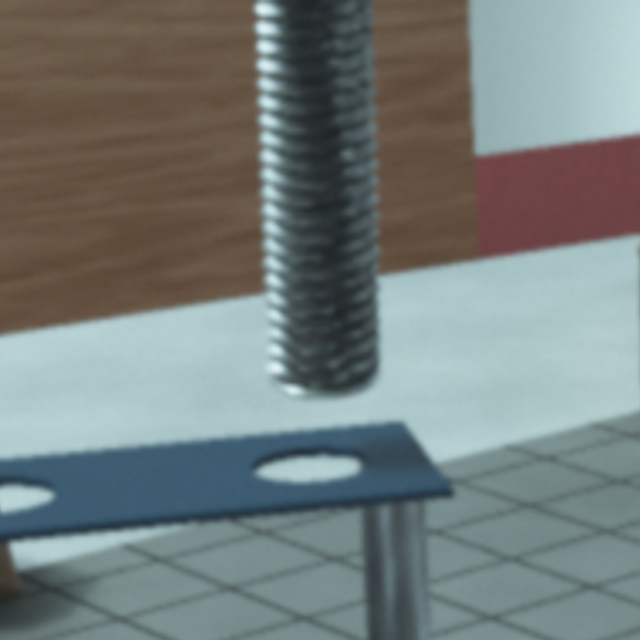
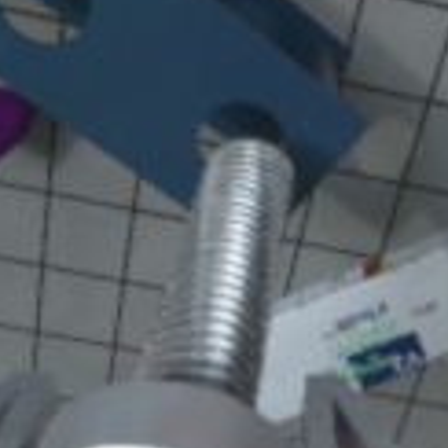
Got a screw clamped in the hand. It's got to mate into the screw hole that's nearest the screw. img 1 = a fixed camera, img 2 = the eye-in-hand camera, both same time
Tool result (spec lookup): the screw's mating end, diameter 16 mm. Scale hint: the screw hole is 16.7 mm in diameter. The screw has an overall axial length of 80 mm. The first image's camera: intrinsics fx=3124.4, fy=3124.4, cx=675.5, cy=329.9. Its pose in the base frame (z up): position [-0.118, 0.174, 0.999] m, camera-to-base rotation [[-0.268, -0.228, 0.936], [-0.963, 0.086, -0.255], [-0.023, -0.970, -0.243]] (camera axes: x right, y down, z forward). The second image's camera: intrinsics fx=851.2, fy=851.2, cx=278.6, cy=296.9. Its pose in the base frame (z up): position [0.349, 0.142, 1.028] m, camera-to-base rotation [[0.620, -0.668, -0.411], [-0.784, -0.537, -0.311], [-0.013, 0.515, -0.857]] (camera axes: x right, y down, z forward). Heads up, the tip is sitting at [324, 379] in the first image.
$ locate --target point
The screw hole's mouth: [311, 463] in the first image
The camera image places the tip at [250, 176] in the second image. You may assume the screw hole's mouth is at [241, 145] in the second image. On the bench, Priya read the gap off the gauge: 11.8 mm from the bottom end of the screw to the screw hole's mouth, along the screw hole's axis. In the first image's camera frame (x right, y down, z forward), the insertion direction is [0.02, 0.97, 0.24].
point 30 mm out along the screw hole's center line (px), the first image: [300, 252]
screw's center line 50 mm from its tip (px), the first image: [315, 30]
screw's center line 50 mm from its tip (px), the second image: [203, 364]
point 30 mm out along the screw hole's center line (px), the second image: [232, 213]
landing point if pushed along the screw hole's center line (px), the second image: [253, 151]
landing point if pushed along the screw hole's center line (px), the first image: [329, 461]

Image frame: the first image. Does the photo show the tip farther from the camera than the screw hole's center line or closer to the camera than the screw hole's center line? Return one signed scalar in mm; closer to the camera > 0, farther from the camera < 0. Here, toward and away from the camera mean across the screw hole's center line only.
-1

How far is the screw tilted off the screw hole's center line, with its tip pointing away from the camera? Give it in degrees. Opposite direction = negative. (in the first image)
+8

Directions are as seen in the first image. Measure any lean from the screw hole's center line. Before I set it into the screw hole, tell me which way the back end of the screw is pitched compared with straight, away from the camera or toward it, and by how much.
Toward the camera by 8°

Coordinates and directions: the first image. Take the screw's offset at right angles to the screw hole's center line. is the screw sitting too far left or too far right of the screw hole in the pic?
too far right

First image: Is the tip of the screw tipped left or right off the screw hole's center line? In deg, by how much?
left, 1°
